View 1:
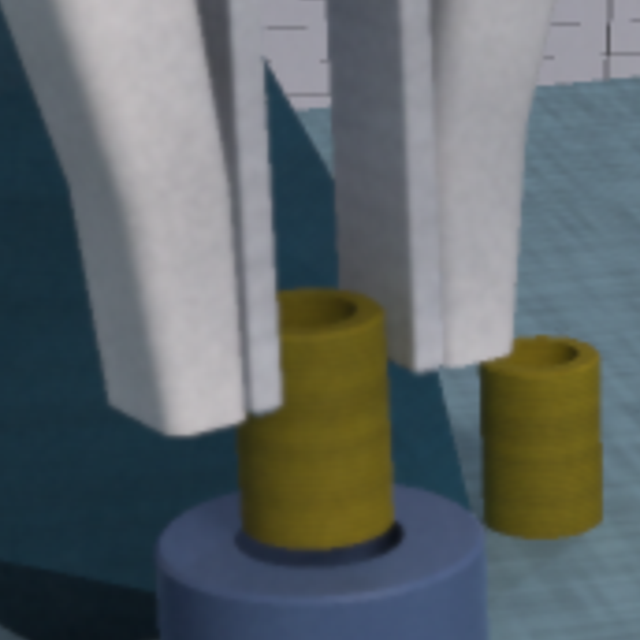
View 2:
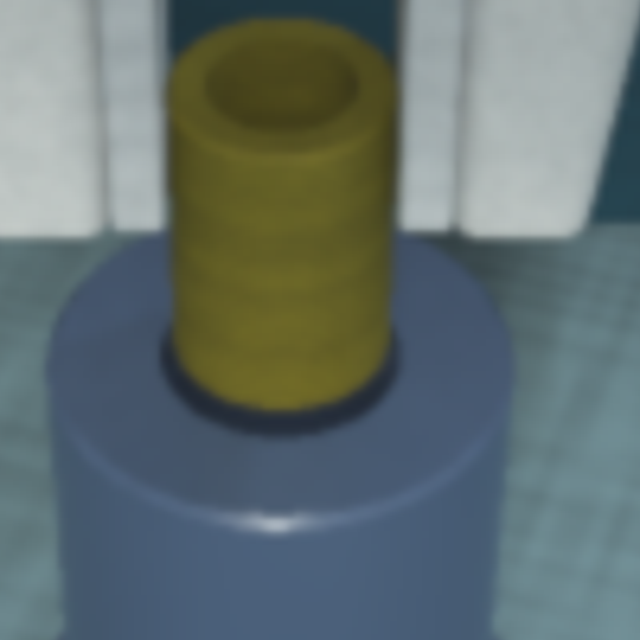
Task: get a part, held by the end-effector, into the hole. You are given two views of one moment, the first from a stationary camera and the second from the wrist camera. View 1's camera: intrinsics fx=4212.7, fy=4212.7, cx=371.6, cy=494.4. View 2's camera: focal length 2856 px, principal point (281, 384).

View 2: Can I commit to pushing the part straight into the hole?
Yes. It's lined up and straight, so guide it straight in.
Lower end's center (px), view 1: (317, 520)
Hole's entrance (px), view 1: (319, 536)
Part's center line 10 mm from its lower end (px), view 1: (310, 380)
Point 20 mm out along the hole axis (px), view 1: (306, 252)
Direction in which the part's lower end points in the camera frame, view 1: [0.04, 0.93, 0.36]
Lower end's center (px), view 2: (281, 333)
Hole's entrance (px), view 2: (280, 352)
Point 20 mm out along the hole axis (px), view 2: (283, 11)
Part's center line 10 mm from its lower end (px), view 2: (281, 169)
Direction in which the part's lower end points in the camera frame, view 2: [0.00, 0.72, 0.69]
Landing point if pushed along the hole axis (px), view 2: (281, 349)
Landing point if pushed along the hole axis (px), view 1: (318, 535)
